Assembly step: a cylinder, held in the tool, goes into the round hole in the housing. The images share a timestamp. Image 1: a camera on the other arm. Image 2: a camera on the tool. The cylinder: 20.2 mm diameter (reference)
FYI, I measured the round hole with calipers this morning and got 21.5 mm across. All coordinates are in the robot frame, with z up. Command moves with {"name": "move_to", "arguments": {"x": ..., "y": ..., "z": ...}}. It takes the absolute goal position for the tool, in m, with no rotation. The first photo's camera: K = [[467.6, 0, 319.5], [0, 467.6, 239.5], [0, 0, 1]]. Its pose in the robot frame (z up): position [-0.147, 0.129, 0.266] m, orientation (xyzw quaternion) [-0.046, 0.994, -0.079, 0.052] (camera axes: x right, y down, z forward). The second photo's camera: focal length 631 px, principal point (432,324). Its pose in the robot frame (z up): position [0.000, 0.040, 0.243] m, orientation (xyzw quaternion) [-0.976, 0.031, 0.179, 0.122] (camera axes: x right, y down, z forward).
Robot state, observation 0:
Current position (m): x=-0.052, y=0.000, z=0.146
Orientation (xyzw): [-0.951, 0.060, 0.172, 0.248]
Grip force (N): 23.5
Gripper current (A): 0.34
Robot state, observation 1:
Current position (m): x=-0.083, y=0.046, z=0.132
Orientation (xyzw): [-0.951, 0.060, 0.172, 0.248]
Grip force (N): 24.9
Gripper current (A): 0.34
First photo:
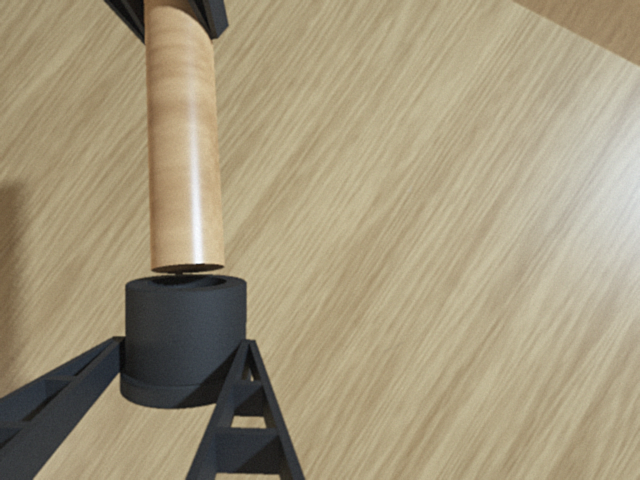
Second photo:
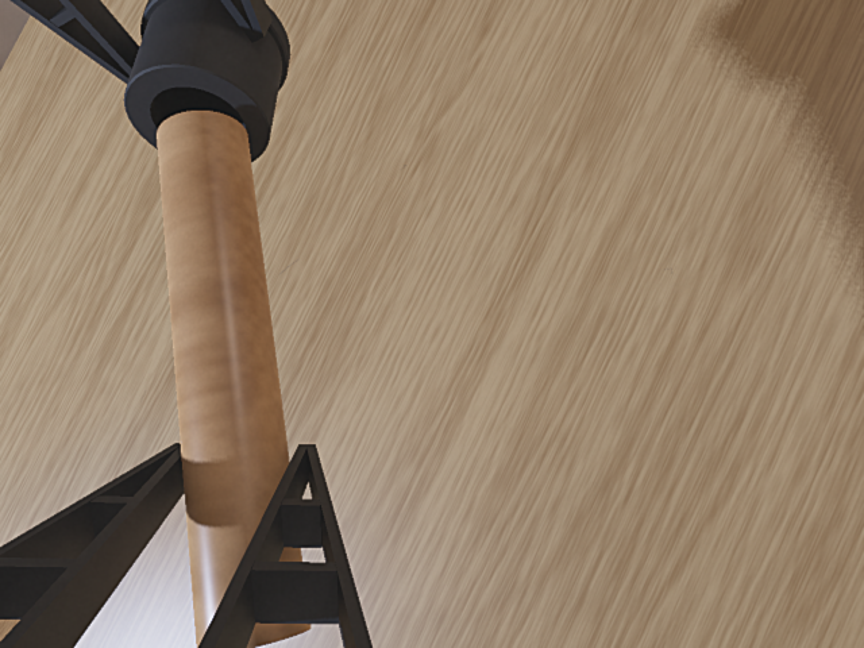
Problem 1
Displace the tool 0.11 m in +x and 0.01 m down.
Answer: {"name": "move_to", "arguments": {"x": 0.027, "y": 0.046, "z": 0.122}}
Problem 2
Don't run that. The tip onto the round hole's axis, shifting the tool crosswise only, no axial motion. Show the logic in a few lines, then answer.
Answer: Now at x=-0.083, y=0.046, z=0.132
Move by x=-0.001, y=0.000, z=0.002
x: -0.083 - 0.001 = -0.084
y: 0.046 + 0.000 = 0.046
z: 0.132 + 0.002 = 0.134
Answer: {"name": "move_to", "arguments": {"x": -0.084, "y": 0.046, "z": 0.134}}
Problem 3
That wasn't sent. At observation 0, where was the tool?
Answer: x=-0.052, y=0.000, z=0.146
